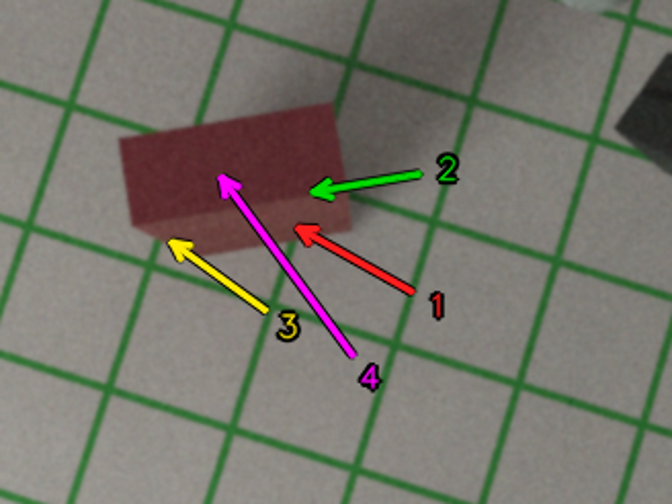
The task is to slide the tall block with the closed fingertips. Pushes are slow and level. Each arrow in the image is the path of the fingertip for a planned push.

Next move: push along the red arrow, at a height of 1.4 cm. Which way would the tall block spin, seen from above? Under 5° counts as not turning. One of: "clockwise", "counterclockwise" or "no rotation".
counterclockwise
